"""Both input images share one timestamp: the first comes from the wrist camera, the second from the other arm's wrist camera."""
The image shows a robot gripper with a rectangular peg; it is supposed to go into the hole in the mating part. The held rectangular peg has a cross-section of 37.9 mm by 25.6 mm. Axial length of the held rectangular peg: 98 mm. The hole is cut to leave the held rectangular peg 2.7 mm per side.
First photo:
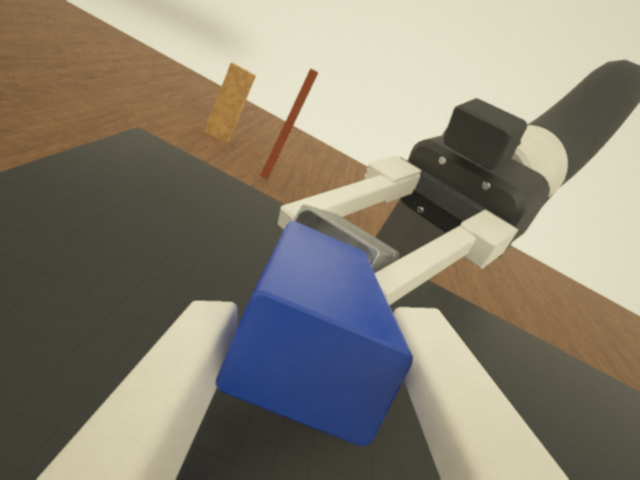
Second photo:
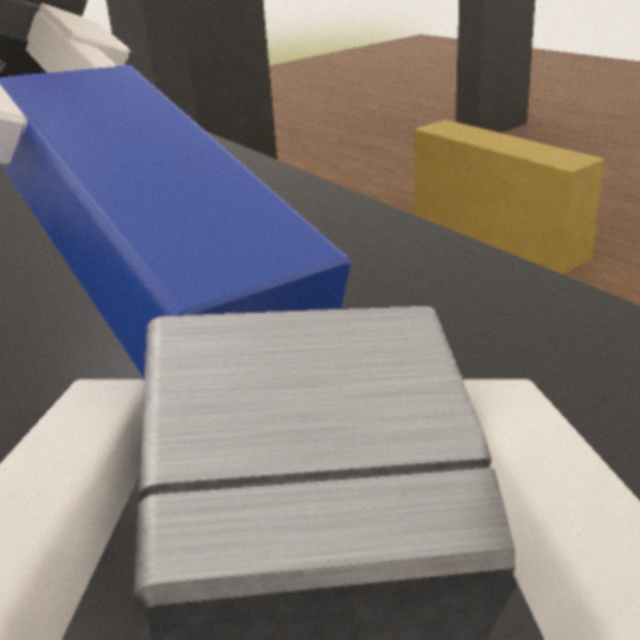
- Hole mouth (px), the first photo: (322, 256)
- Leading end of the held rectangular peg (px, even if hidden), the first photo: (317, 261)
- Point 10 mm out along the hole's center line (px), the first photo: (313, 256)
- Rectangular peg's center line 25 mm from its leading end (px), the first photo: (316, 277)
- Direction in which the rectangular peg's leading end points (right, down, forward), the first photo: [0.00, -0.20, 0.98]
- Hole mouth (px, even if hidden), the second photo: (289, 380)
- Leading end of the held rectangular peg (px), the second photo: (264, 338)
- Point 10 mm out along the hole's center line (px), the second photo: (283, 338)
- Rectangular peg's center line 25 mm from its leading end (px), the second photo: (198, 262)
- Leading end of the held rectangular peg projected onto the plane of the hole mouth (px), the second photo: (270, 385)
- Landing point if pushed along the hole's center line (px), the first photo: (326, 261)
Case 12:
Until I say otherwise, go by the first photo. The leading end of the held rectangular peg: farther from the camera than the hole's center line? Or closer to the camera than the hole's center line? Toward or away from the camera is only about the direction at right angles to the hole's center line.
Closer
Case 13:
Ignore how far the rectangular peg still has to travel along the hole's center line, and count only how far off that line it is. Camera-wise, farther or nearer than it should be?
Nearer
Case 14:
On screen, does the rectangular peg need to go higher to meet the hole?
Yes
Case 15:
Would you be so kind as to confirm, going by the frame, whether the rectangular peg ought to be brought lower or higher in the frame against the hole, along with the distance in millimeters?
Higher, 2.4 mm
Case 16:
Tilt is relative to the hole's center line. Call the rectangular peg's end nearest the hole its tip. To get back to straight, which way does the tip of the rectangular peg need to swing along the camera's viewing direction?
Toward the camera
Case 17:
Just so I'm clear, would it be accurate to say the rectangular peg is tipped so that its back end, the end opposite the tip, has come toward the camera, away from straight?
Yes
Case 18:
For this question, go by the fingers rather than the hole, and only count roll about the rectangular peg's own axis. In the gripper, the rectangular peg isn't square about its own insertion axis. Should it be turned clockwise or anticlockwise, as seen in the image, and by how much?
anticlockwise, 21.8°
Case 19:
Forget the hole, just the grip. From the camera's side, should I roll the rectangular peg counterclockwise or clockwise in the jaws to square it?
counterclockwise
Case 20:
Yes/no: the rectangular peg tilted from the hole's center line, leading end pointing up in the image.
Yes
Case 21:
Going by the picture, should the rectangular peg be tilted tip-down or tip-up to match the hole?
tip-down
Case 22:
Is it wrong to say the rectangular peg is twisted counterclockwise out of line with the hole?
No
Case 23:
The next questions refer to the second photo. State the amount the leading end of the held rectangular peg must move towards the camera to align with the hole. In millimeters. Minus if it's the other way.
0.4
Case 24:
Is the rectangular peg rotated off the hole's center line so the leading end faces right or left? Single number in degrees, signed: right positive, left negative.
27.4
